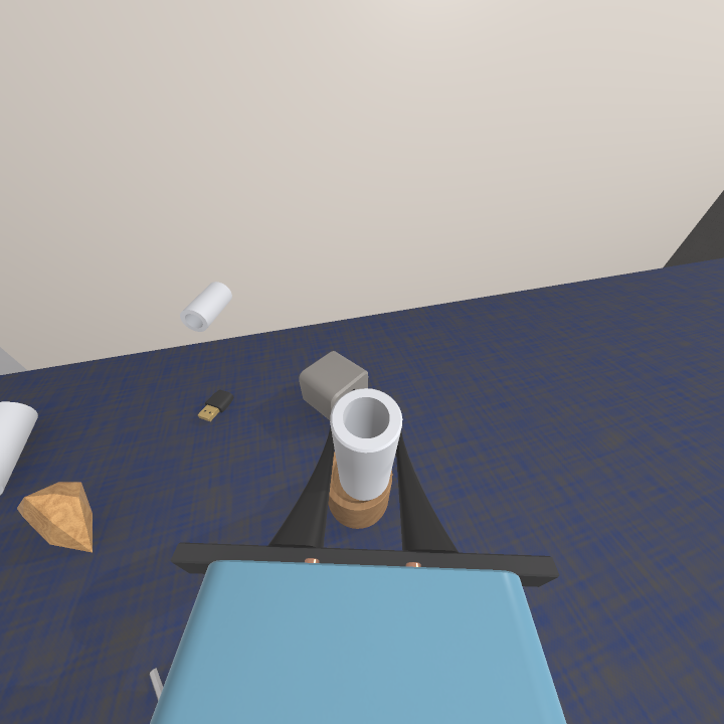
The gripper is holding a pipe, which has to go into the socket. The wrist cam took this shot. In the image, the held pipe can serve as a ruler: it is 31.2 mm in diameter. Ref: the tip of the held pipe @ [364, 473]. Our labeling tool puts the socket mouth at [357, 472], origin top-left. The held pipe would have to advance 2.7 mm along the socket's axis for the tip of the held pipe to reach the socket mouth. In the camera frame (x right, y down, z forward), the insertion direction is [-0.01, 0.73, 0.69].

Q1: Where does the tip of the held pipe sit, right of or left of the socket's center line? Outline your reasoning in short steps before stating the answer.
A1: Tip at [364, 473], socket at [357, 472]
Gap along the axis ≈ 2.7 mm
Pushed straight in, it lands at [364, 475]
Its miss has a component of 6.4 px right
Scale that way ≈ 1.6 px/mm
Offset = 6.4 / 1.6 = 4.0 mm
Answer: Right
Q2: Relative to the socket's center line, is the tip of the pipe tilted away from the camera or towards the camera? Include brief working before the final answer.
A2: Tip at [364, 473]
50 mm back along its center line: [365, 436]
If it were straight, that would be at [365, 427]
The difference has a component of 8.7 px towards the camera
At about 1.79 px/mm, that's 8.7 / 1.79 = 4.9 mm
Its top leans asin(4.9 / 50) = 6° that way, so its tip points away from the camera
Answer: Away
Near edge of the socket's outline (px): [357, 499]
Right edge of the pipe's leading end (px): [389, 473]
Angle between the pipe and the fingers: 82 degrees
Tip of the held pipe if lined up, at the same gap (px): [357, 470]
